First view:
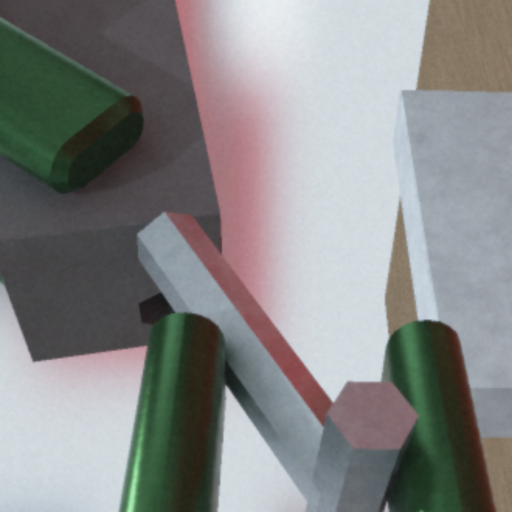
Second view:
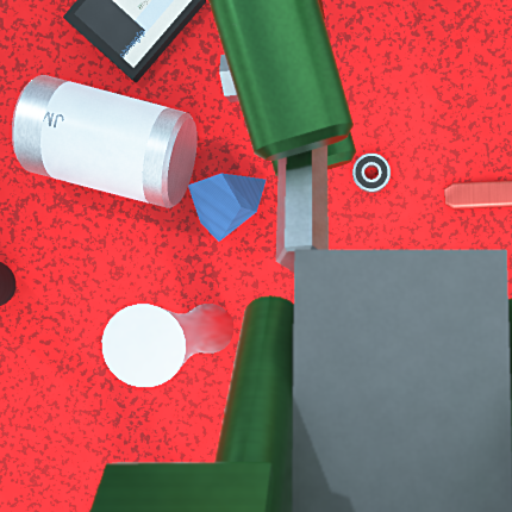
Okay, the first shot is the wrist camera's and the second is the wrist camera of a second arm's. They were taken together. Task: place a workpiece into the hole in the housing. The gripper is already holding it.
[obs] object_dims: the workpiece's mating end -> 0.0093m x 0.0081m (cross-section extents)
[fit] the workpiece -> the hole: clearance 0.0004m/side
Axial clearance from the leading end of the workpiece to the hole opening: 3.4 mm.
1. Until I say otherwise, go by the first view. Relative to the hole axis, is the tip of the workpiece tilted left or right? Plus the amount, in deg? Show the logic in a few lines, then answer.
Tip at [163, 234]
30 mm back along its center line: [278, 393]
If it were straight, that would be at [195, 425]
The difference has a component of 87.4 px right
At about 8.33 px/mm, that's 87.4 / 8.33 = 10.5 mm
Its back end leans asin(10.5 / 30) = 20° that way, so its tip points left
Answer: 20 deg left
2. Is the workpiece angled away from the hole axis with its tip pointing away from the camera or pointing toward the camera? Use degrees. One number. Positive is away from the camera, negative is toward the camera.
2
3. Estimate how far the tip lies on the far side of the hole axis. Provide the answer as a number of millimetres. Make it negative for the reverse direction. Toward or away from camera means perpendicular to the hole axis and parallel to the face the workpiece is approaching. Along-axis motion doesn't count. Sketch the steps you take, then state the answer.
The first view: tip at [163, 234], hole at [168, 309]
The second view: tip at [302, 261], hole at [427, 280]
Let g be the gap along the axis, d the offset away from the first view's camera, and s the offset to the right in the first view
s ≈ 1.0 mm
In the first view it looks -10.1 mm out along the axis: 0.81 g + 0.59 d = -10.1
In the second view it looks -21.6 mm across the axis (right is positive): 0.99 d - 0.11 s = -21.6
Solving: g = 3.3 mm, d = -21.7 mm
Answer: -21.7
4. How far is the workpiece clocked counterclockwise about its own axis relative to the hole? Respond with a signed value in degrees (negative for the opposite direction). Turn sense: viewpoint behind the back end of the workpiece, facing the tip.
-5
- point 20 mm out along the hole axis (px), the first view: [186, 418]
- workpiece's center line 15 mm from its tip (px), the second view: [302, 192]
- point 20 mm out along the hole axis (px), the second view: [426, 167]
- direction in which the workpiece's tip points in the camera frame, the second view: [0.04, 0.89, -0.45]
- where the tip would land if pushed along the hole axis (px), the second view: [302, 280]
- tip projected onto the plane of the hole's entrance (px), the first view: [159, 215]
